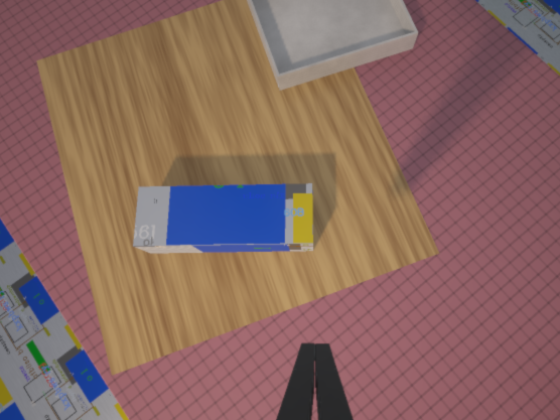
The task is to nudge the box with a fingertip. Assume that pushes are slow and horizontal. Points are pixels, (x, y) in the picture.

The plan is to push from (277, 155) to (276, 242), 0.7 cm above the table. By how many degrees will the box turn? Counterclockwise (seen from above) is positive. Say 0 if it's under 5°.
-38
